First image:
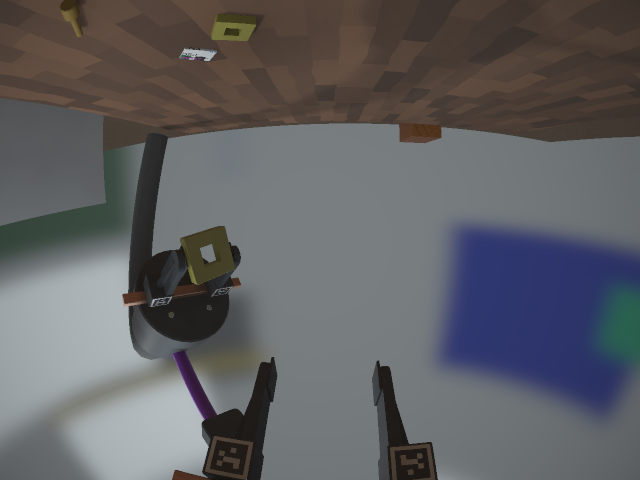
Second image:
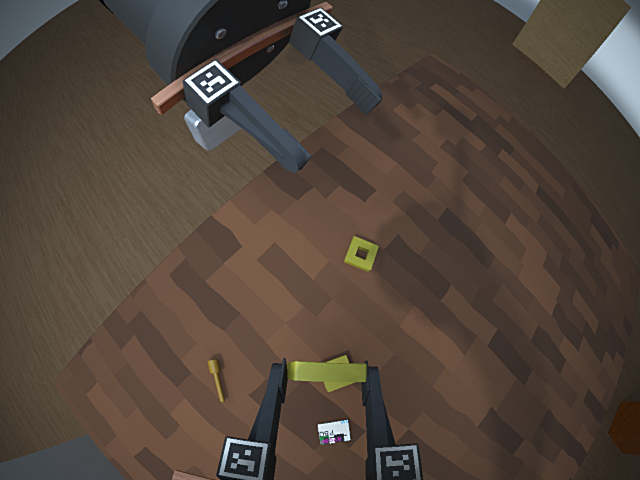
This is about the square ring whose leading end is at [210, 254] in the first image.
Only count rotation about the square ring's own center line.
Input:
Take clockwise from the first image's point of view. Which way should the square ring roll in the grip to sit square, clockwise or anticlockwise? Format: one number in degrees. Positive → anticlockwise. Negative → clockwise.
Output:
-13
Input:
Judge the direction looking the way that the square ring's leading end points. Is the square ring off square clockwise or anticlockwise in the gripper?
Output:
clockwise
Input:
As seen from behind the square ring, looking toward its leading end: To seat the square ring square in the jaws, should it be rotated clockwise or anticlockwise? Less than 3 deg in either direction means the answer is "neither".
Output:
anticlockwise
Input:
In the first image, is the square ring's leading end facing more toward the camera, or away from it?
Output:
toward
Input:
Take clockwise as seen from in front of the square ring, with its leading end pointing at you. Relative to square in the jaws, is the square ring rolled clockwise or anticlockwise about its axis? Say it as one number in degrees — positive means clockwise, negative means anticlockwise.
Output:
-13
